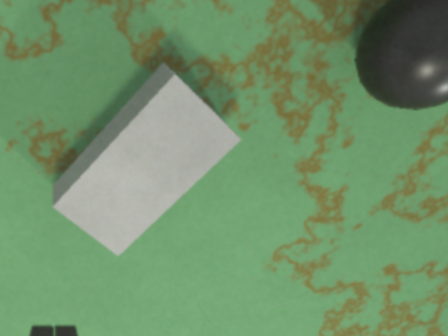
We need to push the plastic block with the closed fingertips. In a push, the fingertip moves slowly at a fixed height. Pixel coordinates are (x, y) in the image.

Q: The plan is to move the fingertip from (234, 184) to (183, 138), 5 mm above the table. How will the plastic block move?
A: It slides, and turns counterclockwise by about 20° (seen from above).
